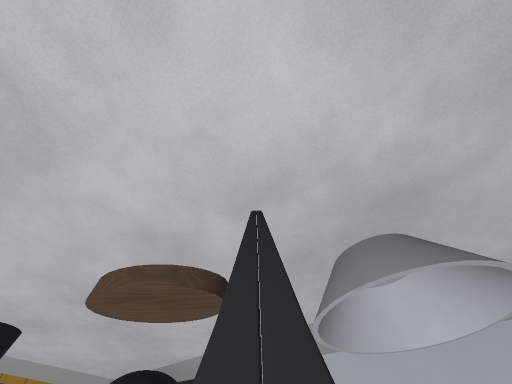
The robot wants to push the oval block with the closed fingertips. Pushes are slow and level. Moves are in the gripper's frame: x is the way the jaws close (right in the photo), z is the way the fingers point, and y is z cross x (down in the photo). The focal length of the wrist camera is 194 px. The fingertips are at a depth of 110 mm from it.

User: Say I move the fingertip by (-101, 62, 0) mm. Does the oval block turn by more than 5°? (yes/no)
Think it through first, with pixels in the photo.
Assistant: The push goes from (256, 213) to (124, 281).
In the photo, it goes mostly left.
The center of mass is at (161, 295). Projected to the push's height, it's at (163, 291).
The push's line passes above the center of mass.
Pushing left, above the center of mass, turns it counterclockwise.
Answer: yes
